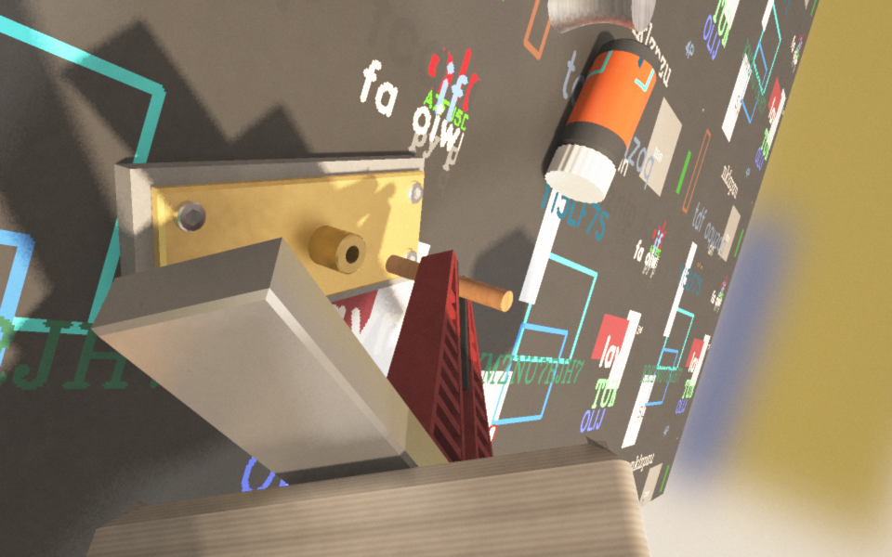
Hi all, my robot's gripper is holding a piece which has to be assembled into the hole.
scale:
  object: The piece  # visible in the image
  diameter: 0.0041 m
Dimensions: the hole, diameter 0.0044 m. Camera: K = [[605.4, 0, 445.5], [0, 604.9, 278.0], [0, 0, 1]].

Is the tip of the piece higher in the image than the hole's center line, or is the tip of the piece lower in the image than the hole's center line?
Higher
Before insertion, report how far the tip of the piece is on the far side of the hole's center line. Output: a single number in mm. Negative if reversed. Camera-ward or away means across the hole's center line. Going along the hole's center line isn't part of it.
-1.6
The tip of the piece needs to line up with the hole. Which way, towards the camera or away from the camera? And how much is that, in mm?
1.6 mm away
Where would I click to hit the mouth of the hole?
(352, 254)
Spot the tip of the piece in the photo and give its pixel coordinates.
(392, 263)
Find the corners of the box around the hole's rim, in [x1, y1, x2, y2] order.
[345, 245, 359, 263]
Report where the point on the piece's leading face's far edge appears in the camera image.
(397, 265)
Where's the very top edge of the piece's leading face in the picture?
(394, 254)
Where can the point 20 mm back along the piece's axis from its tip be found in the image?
(465, 287)
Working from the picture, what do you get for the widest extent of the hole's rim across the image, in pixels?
18
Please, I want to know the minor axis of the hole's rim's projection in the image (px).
13
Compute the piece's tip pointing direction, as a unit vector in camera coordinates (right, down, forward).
[-0.79, -0.25, 0.56]
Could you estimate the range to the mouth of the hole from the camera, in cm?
14.4 cm
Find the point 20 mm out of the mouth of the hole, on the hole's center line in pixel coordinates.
(417, 276)
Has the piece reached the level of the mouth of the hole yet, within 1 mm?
No
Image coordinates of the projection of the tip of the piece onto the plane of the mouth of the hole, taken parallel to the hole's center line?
(348, 249)
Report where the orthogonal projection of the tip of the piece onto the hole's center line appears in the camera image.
(395, 268)
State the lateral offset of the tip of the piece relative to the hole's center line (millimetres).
1.8
